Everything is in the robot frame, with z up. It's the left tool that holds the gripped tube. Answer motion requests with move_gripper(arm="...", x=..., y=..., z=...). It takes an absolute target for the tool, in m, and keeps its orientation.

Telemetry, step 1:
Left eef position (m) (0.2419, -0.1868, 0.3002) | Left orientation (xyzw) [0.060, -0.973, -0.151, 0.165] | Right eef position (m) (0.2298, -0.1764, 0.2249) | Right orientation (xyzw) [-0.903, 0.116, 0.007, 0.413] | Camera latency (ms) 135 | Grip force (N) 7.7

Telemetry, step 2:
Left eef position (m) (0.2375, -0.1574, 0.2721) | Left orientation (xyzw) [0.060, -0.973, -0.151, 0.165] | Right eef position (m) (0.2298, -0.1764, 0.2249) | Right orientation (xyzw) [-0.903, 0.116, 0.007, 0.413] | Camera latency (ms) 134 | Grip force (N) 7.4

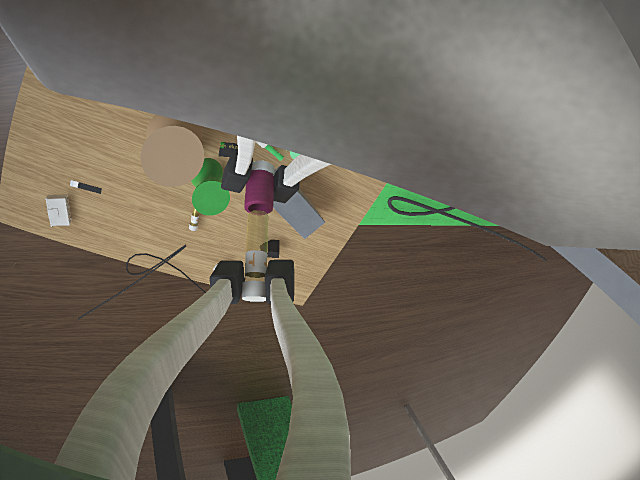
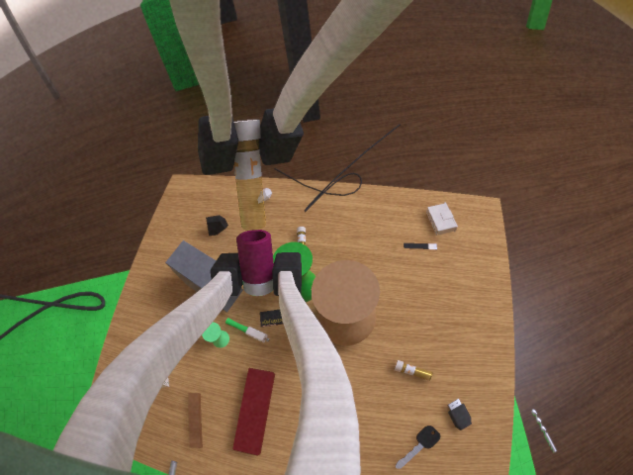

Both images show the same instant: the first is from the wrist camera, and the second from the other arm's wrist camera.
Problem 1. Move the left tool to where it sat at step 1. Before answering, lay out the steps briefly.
Now at (0.2375, -0.1574, 0.2721)
Move by (0.0044, -0.0294, 0.0281)
x: 0.2375 + 0.0044 = 0.2419
y: -0.1574 - 0.0294 = -0.1868
z: 0.2721 + 0.0281 = 0.3002
So: move_gripper(arm="left", x=0.2419, y=-0.1868, z=0.3002)

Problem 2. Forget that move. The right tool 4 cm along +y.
move_gripper(arm="right", x=0.2298, y=-0.1364, z=0.2249)
